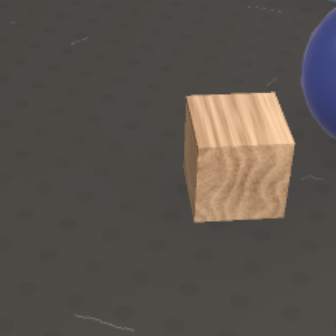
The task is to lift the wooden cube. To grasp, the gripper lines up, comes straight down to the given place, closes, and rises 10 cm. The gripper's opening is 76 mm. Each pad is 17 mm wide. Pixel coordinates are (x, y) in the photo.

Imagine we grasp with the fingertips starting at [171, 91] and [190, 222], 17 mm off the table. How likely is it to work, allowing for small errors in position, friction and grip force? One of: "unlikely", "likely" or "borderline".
likely
